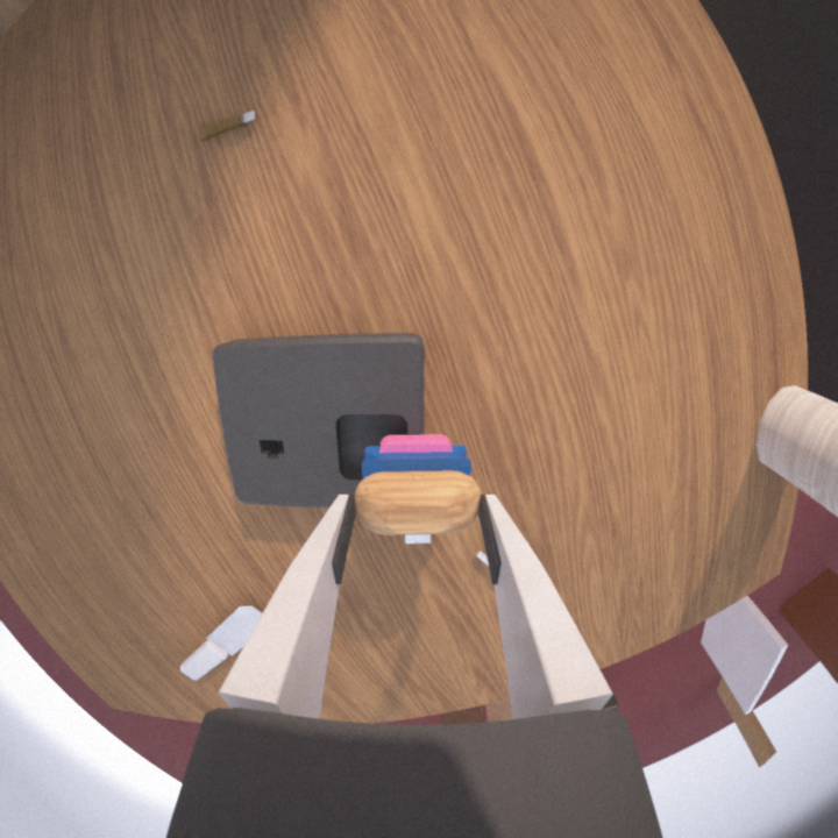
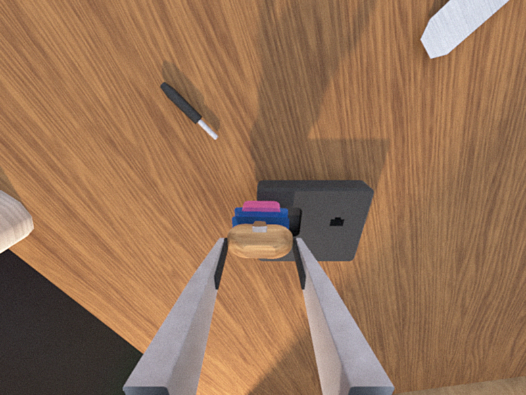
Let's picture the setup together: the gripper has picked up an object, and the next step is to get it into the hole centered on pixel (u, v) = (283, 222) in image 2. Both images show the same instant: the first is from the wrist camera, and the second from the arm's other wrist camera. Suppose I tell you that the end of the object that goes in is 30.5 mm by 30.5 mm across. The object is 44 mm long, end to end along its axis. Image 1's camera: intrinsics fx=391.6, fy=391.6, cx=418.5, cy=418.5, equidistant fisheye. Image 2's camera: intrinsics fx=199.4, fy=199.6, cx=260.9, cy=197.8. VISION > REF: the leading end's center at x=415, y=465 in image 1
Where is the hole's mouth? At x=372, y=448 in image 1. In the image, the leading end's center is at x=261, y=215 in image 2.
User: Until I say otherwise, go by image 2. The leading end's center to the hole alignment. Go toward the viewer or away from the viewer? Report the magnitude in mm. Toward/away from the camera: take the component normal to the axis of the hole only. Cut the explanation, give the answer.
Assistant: 9.7 mm away
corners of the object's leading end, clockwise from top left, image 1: x=382, y=435, x=448, y=434, x=446, y=492, x=384, y=493
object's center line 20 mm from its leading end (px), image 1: x=416, y=486
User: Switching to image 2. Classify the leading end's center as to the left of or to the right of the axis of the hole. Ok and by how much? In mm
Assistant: 18.3 mm left
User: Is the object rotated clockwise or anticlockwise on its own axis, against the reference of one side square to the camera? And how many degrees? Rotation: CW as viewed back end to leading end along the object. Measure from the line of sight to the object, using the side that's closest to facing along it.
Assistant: 3° anticlockwise
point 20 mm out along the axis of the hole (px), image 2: x=285, y=237
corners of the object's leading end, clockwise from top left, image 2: x=244, y=200, x=279, y=201, x=277, y=229, x=245, y=228
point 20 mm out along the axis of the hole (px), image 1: x=366, y=468
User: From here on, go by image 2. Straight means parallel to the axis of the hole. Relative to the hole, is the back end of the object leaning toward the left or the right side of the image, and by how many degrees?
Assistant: Toward the left side, 2 degrees
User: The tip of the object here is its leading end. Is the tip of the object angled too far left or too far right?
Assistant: Too far right
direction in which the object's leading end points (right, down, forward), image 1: [-0.04, -0.32, 0.95]
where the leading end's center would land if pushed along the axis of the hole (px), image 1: x=415, y=464
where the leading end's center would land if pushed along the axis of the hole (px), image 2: x=261, y=215
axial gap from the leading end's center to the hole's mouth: 0.7 mm
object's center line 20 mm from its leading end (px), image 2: x=260, y=229
